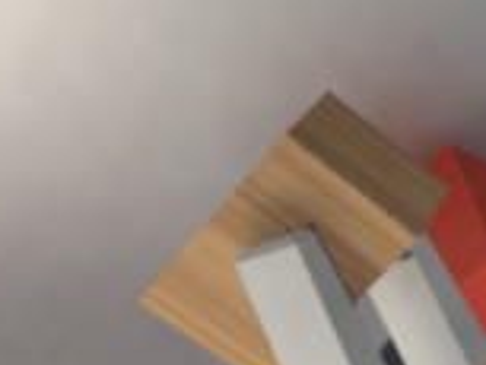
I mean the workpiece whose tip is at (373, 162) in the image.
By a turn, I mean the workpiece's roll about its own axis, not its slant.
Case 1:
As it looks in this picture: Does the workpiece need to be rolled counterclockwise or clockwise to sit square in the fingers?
clockwise
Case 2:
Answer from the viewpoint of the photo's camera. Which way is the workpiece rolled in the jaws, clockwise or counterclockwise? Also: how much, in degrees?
10° counterclockwise
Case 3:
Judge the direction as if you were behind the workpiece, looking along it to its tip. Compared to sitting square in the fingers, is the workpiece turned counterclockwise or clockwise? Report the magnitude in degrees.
10° clockwise
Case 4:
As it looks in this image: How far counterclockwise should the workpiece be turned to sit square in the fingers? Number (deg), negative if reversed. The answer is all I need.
-10
